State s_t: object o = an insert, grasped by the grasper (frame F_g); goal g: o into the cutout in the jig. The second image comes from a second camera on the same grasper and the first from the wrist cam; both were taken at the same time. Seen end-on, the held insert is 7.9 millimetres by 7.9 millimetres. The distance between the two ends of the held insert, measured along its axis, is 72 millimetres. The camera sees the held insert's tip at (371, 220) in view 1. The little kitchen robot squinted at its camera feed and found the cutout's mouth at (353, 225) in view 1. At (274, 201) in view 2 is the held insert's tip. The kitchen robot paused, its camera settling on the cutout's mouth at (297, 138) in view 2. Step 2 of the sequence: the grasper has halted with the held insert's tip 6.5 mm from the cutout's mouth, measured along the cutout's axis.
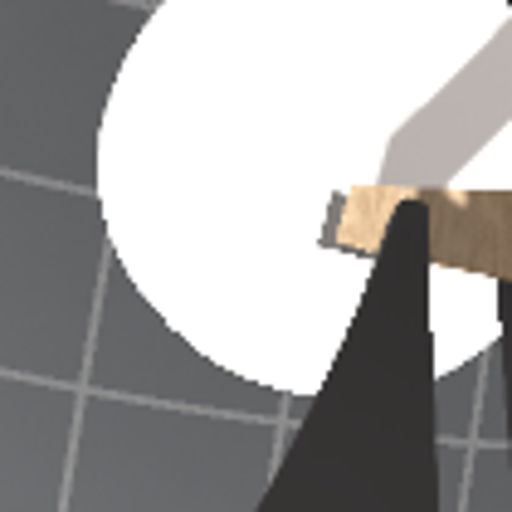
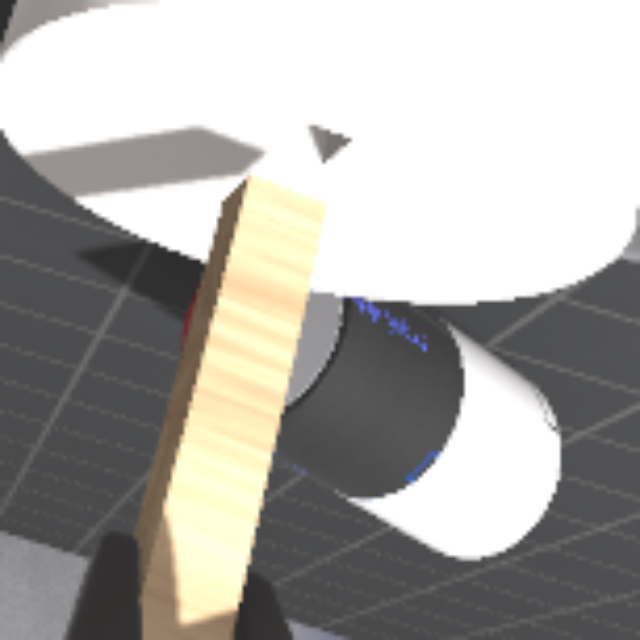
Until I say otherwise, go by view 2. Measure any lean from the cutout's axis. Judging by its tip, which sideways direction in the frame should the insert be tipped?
Left

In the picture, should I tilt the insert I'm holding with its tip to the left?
Yes

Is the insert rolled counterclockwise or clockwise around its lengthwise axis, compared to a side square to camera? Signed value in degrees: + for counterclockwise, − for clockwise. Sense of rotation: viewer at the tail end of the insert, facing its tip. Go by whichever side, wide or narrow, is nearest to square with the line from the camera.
-15

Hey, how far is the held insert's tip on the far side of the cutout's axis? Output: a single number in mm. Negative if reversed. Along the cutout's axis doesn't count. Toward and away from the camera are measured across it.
1

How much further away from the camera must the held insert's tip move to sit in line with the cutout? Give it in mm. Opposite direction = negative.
-1

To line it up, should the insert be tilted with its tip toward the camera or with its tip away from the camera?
Tilt it 2° with its tip toward the camera.

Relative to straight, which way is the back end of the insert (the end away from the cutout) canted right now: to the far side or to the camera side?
Camera side
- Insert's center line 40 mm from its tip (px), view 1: (477, 235)
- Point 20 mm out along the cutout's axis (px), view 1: (389, 227)
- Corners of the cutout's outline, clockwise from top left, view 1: (332, 188), (390, 204), (374, 261), (315, 246)
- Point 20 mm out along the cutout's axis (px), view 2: (257, 339)
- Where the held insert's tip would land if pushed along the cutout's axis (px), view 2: (287, 139)
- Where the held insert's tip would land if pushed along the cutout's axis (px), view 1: (360, 220)

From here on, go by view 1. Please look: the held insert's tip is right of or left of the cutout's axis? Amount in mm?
Right, 1 mm

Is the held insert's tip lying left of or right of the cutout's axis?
Right

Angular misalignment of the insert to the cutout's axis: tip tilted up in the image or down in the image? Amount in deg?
Up, 2°

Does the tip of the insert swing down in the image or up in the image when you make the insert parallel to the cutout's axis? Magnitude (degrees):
Down, 2°
